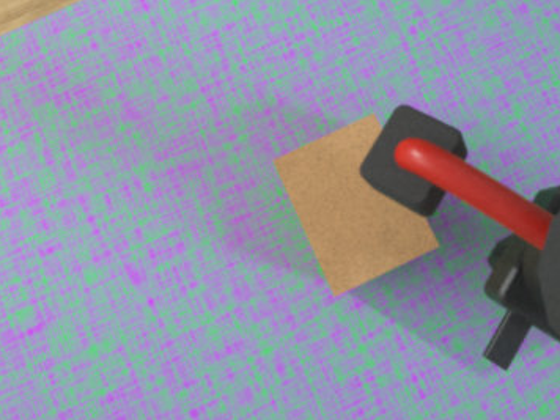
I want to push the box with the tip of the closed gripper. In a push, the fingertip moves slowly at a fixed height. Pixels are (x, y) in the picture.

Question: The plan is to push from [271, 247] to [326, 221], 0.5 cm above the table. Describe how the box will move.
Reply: It slides along with almost no turn.

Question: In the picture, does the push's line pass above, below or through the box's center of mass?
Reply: Through it

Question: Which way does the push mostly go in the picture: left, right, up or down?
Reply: right
